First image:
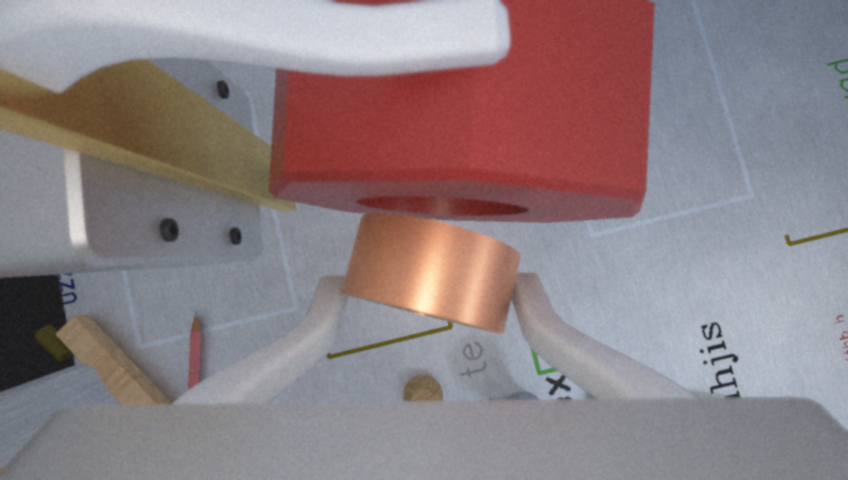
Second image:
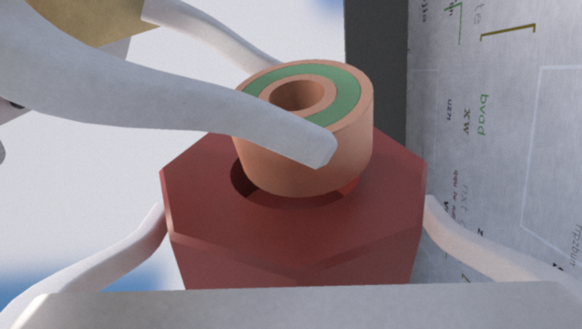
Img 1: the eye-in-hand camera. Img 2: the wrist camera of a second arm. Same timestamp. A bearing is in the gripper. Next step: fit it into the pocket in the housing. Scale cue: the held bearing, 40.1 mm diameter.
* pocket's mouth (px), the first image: (441, 207)
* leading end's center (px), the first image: (439, 239)
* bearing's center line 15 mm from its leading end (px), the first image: (425, 298)
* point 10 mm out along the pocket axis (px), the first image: (439, 249)
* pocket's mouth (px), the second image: (294, 168)
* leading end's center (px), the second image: (305, 147)
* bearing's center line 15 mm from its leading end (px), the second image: (298, 107)
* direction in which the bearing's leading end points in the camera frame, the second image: [0.16, 0.71, 0.69]
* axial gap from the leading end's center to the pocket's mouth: 7.5 mm
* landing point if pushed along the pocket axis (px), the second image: (305, 167)
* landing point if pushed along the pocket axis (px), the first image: (441, 208)

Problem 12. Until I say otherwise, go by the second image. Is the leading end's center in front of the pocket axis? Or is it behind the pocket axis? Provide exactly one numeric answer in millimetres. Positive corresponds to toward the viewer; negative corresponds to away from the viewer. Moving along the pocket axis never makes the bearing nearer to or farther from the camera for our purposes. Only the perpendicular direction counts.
-0.2

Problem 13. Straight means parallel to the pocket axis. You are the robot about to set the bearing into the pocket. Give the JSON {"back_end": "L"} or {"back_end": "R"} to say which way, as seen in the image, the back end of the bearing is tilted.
{"back_end": "L"}

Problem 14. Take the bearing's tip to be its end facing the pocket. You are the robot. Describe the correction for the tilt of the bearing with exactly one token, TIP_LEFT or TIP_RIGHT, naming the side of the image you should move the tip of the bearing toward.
TIP_LEFT

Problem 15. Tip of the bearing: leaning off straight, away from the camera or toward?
Away

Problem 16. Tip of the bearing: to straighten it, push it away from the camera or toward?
Toward

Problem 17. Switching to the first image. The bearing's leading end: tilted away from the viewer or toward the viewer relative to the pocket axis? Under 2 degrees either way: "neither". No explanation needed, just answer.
away
